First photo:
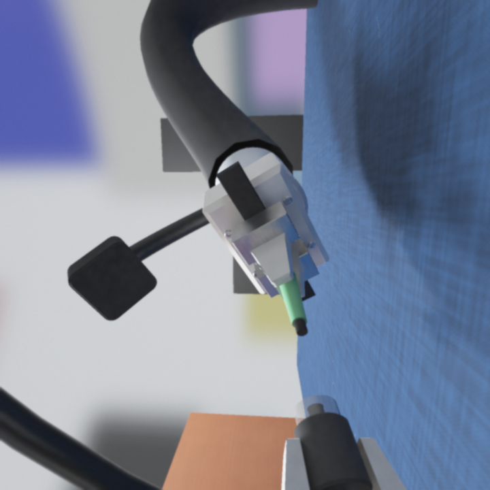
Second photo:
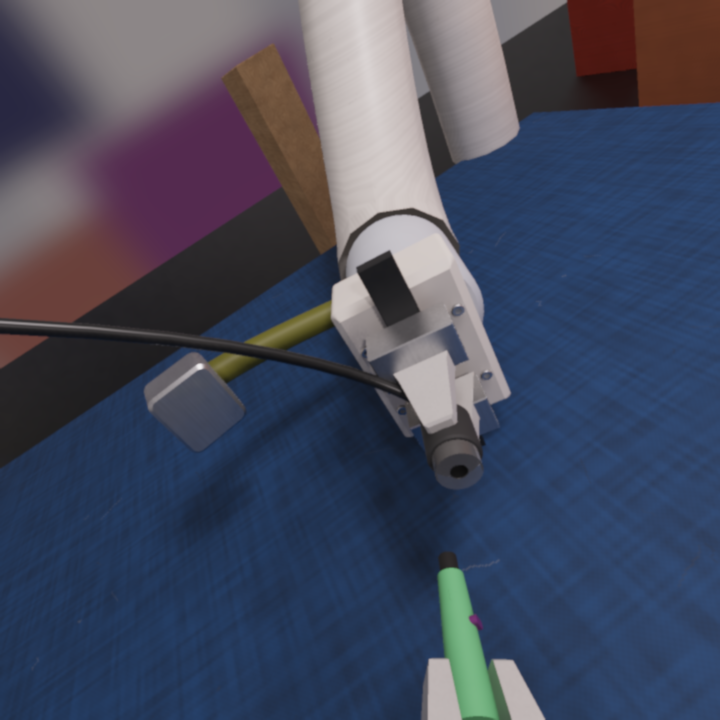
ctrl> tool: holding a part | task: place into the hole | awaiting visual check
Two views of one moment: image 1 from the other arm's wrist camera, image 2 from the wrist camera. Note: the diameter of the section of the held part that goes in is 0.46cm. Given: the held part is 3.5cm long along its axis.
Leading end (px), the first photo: (302, 332)
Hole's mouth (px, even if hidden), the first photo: (315, 408)
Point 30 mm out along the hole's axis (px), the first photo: (295, 338)
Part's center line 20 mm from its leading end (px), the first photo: (292, 297)
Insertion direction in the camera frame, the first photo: [0.08, 0.51, -0.86]
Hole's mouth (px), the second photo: (459, 471)
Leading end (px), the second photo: (447, 556)
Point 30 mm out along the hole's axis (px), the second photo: (484, 561)
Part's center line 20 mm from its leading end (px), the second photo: (461, 640)
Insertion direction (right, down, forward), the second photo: [-0.01, -0.51, 0.86]
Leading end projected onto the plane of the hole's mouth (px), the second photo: (432, 484)
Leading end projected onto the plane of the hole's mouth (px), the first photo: (321, 391)
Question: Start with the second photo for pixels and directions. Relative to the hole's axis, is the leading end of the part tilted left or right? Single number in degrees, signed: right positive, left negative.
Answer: 2
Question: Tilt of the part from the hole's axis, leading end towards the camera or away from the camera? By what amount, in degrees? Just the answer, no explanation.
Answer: 2° towards
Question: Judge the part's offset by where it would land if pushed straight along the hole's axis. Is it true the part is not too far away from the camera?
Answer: No
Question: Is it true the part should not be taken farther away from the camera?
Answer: Yes
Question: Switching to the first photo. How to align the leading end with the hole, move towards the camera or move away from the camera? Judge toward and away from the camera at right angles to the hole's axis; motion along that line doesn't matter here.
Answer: Away
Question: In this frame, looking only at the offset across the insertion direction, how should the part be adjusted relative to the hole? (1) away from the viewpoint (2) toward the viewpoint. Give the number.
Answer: 1
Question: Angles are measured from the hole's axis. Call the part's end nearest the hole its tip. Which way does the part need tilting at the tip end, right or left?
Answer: Right
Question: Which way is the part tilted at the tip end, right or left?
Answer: Left
